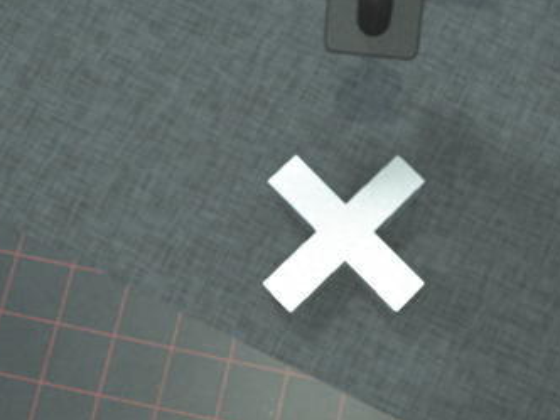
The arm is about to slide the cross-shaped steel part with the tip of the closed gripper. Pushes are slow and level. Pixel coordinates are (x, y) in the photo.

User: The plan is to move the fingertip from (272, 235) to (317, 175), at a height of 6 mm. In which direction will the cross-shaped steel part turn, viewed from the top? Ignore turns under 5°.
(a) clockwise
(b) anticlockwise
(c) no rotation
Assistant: a
